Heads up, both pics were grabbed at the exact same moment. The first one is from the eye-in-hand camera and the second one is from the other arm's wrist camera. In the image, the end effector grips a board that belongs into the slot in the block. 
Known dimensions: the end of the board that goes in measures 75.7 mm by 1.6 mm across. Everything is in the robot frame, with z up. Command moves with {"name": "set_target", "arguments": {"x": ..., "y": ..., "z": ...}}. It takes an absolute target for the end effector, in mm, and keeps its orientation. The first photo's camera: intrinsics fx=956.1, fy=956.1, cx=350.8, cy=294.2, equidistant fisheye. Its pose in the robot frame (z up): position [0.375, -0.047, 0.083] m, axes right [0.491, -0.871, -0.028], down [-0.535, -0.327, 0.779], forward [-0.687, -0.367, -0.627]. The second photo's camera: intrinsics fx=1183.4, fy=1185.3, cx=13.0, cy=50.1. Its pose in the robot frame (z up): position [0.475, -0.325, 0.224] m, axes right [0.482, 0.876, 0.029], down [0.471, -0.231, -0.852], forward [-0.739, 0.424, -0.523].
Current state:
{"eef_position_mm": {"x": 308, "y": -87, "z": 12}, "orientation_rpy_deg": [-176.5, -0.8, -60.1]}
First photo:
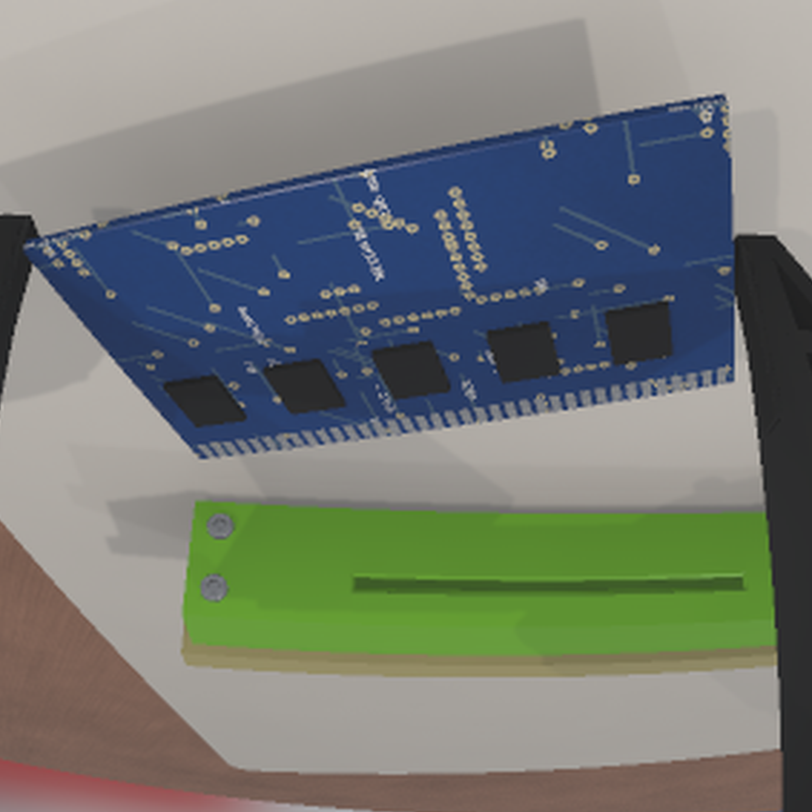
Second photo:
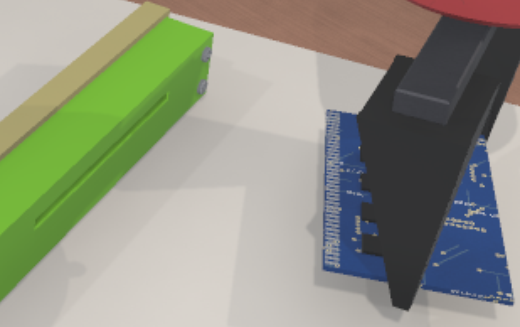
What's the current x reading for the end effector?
308 mm

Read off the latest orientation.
[-176.5, -0.8, -60.1]
